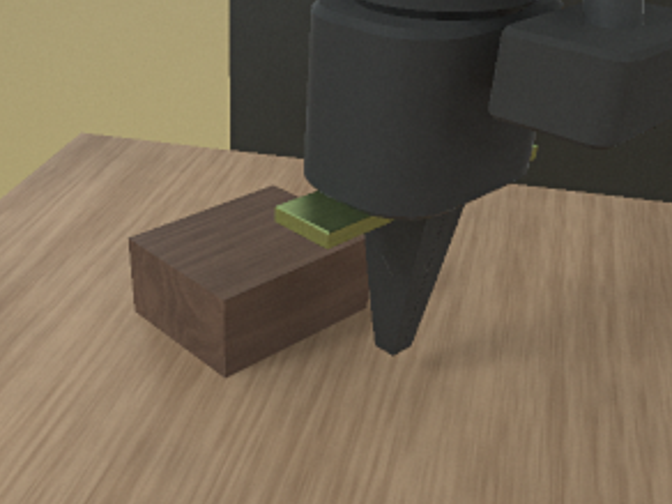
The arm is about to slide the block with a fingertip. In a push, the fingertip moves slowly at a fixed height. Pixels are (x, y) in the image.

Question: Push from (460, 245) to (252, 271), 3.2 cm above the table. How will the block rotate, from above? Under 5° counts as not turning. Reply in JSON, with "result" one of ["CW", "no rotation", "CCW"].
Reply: {"result": "CW"}
